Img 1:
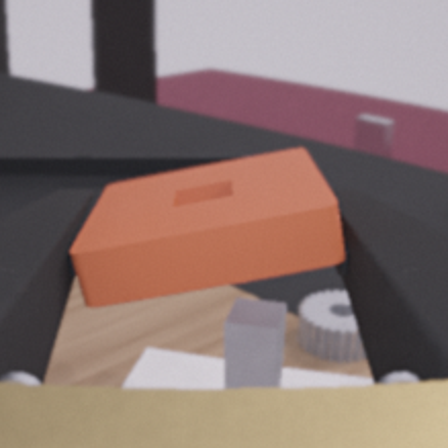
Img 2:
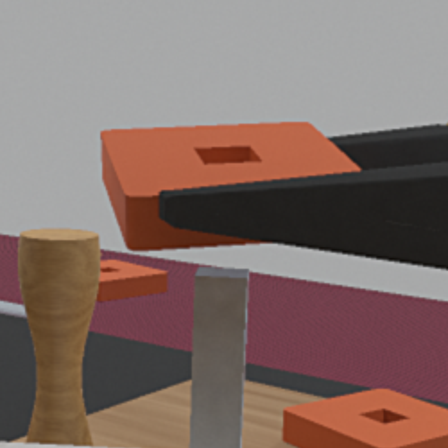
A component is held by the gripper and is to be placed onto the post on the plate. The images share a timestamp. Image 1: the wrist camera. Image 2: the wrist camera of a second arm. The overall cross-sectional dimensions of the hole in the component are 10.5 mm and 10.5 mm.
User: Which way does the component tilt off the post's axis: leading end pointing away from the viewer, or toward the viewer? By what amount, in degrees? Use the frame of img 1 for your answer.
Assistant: toward, 4°

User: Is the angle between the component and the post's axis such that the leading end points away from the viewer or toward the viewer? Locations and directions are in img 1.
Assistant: toward

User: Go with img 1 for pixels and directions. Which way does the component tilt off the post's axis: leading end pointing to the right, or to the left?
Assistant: right

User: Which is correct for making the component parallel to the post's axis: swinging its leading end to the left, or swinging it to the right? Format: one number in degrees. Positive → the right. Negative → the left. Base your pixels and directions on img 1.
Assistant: -11

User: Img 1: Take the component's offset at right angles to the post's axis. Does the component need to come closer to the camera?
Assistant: Yes.

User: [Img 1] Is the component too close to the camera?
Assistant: No.

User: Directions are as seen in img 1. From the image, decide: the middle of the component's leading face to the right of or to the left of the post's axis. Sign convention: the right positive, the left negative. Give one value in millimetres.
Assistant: -8

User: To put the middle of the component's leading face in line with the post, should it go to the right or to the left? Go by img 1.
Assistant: right

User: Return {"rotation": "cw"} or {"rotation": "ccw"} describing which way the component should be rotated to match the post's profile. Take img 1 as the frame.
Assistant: {"rotation": "cw"}

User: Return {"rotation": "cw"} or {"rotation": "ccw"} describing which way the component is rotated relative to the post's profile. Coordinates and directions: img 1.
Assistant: {"rotation": "ccw"}

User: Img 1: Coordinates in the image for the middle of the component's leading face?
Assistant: (213, 242)

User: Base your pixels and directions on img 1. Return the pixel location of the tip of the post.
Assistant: (256, 312)

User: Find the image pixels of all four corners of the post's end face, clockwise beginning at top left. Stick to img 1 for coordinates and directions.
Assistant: (236, 297), (286, 303), (277, 329), (224, 322)

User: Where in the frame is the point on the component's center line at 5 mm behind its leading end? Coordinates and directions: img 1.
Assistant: (208, 216)

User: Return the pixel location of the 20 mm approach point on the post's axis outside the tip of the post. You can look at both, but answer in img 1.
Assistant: (259, 214)

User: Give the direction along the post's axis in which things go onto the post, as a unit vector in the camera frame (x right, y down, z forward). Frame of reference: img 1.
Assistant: [0.00, 0.93, 0.36]

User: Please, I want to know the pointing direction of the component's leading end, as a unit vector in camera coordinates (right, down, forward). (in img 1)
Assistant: [0.20, 0.94, 0.29]

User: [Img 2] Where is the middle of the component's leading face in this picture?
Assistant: (227, 205)

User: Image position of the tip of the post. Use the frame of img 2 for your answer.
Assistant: (222, 272)

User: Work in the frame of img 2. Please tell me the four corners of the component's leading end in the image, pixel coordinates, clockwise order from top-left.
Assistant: (101, 177), (306, 167), (372, 237), (127, 253)

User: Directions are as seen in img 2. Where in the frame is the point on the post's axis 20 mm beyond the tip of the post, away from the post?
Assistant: (226, 168)

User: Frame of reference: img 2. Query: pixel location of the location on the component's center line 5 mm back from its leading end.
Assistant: (227, 179)

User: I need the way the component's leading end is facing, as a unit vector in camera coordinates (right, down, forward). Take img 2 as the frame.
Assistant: [-0.01, 0.91, 0.42]

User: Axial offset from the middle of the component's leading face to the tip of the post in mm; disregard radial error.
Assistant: 14 mm

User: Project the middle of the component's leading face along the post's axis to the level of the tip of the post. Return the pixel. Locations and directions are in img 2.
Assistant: (224, 280)

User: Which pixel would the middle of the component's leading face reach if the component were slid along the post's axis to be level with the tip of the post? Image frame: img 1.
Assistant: (213, 309)

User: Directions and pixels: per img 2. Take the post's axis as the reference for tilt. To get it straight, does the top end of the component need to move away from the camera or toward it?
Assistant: Away

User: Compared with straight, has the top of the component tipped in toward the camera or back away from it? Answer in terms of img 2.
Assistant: It has tipped 12 degrees in toward the camera.
